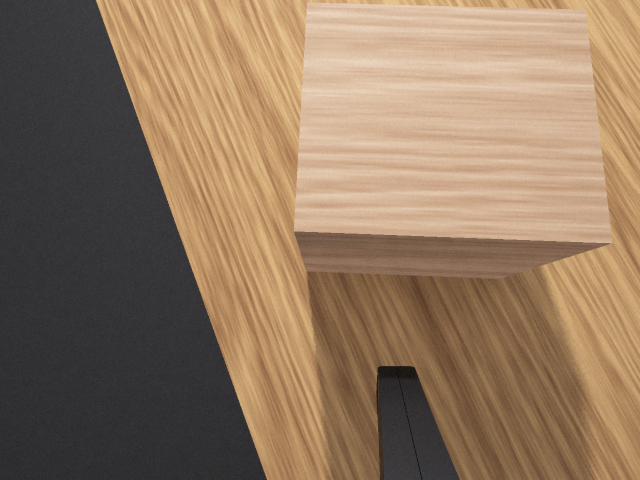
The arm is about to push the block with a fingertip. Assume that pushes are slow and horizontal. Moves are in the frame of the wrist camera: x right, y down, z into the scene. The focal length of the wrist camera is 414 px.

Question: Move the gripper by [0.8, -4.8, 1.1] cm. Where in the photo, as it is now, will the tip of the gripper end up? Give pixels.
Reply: [415, 209]

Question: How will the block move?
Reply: It slides along with almost no turn.
